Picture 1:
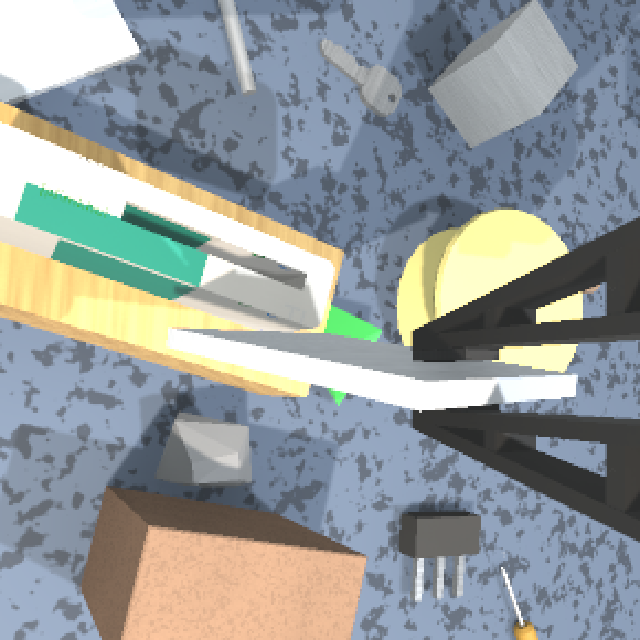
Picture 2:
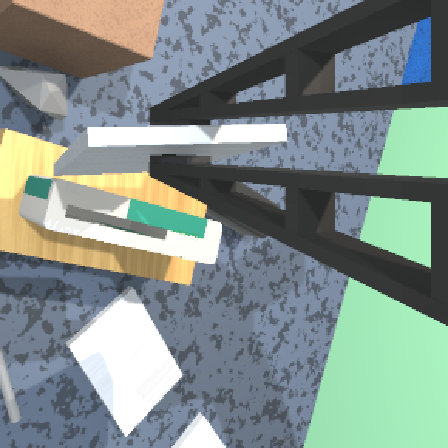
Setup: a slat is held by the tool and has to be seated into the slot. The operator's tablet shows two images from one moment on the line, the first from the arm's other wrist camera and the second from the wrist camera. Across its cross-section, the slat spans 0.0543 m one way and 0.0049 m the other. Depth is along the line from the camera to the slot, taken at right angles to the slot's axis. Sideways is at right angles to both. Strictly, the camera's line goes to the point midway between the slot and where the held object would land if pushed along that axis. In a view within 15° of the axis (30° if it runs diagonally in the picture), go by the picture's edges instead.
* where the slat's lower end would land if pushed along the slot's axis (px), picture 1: (243, 341)
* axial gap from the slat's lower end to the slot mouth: 9.1 mm
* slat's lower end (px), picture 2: (116, 167)
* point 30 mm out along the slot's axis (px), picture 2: (159, 236)
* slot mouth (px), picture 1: (220, 248)

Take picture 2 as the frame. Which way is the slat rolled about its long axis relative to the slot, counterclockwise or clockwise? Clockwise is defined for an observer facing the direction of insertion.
counterclockwise

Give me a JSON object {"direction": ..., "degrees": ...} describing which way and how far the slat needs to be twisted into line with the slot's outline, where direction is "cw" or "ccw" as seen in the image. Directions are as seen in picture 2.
{"direction": "cw", "degrees": 16.1}
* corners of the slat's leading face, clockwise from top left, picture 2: (53, 164), (176, 160), (177, 171), (53, 176)
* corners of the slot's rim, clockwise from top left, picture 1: (126, 200), (307, 273), (302, 291), (120, 219)
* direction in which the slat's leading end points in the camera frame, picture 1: [-0.69, -0.17, 0.71]

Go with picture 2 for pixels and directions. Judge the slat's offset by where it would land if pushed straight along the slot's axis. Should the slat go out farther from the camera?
Yes

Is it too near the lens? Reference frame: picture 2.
Yes

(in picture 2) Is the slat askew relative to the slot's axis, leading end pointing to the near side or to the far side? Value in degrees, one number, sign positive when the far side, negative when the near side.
18.5

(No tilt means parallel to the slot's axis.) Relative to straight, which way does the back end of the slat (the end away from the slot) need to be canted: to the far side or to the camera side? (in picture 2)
Far side
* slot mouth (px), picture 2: (119, 223)

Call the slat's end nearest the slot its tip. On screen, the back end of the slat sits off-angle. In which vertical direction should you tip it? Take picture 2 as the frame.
Down

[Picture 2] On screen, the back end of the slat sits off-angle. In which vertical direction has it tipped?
Up
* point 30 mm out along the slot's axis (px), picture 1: (260, 225)
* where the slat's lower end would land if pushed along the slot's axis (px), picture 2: (106, 166)
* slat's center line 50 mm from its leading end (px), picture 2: (155, 150)
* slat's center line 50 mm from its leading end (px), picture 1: (396, 367)
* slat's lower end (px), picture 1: (255, 339)

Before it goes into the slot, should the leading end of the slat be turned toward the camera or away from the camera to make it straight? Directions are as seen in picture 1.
away

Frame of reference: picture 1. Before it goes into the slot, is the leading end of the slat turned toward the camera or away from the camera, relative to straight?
toward
